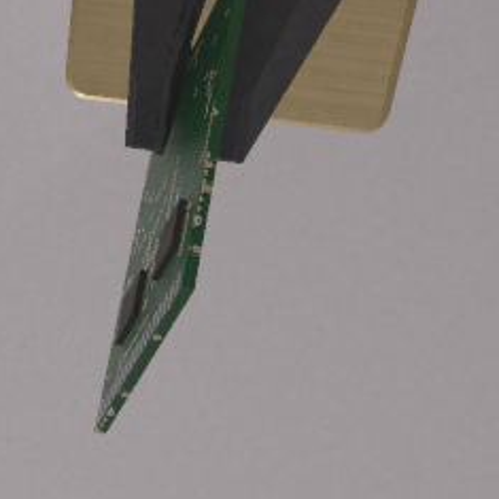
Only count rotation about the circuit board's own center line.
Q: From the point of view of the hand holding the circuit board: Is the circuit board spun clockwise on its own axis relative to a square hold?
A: No
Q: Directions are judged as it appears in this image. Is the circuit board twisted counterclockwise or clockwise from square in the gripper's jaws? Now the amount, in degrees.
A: Clockwise, 16°
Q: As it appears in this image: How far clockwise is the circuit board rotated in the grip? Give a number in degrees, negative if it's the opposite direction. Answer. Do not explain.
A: 16
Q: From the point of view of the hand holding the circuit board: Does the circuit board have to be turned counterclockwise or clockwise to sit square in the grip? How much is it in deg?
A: Clockwise, 16°
